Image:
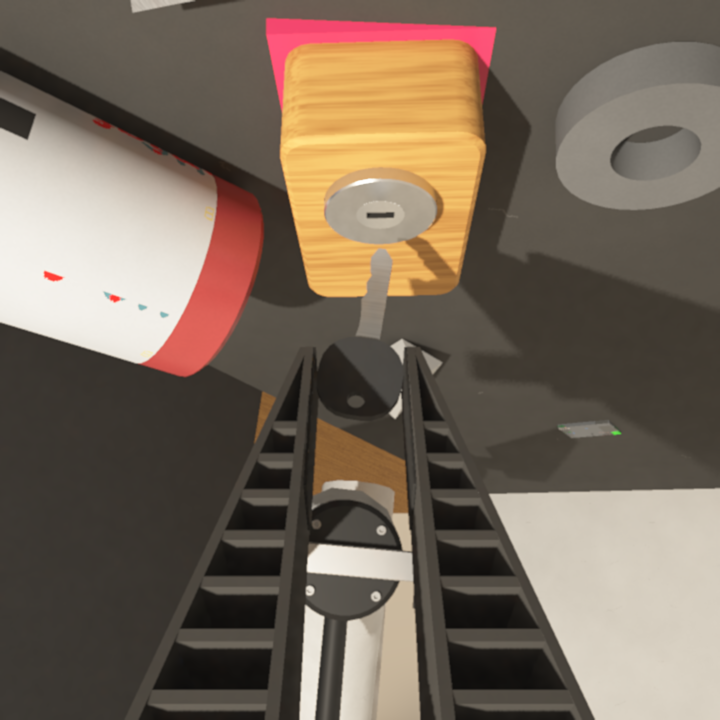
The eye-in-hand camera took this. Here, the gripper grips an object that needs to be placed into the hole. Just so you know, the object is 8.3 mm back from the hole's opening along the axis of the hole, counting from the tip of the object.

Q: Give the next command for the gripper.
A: Swing the object's rear end 8.9 degrees right and 3.6 degrees farther from the camera, pivoting on its tip. Turn it 2.1 degrees counterclockwise, as seen from its rear end. Move the object 3 mm closer to the camera. Then guide it straight in.
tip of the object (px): x=382, y=250
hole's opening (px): x=380, y=215
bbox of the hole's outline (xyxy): [366, 211, 394, 218]
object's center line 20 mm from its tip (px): x=370, y=320
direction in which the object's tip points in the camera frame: [0.16, -0.89, 0.42]
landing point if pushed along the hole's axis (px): x=381, y=222
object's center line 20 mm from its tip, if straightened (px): x=383, y=323
